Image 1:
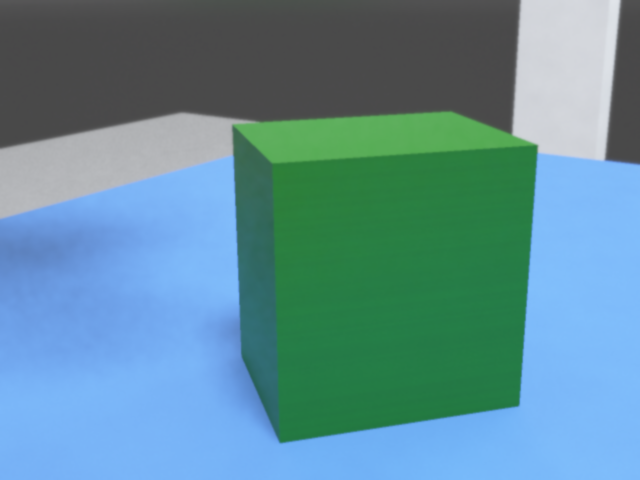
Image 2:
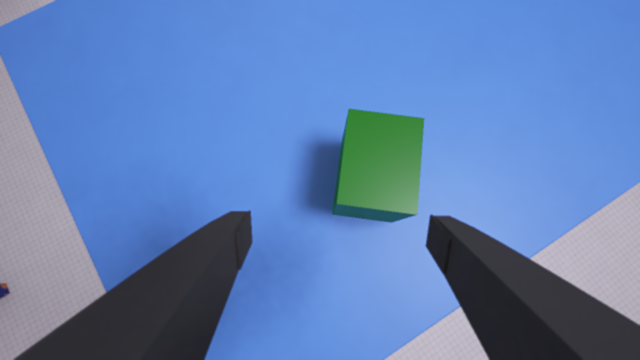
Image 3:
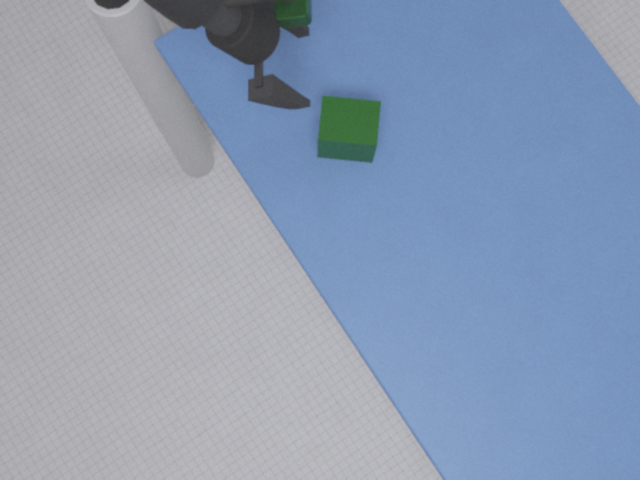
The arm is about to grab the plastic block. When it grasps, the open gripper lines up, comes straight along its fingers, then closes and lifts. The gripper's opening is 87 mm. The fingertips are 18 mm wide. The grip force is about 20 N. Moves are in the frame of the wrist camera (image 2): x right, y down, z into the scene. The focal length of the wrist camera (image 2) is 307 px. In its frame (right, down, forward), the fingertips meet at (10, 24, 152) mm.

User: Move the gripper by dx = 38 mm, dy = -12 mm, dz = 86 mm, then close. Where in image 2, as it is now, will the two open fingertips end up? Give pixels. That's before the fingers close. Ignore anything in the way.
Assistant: (325, 194) and (437, 196)

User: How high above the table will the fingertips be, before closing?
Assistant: 94 mm

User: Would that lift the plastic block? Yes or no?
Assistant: No
